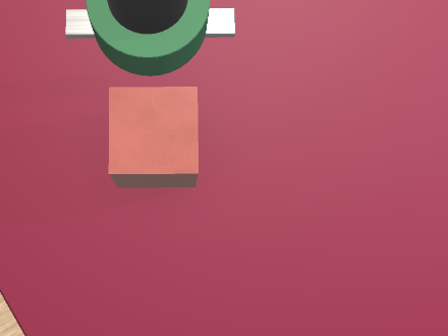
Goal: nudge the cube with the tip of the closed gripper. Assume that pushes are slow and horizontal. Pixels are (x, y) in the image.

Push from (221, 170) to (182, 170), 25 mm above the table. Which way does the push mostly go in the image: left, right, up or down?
left

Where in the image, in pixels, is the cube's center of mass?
(155, 140)

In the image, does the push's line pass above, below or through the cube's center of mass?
Below it

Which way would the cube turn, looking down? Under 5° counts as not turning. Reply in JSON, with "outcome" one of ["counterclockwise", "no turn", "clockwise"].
{"outcome": "clockwise"}
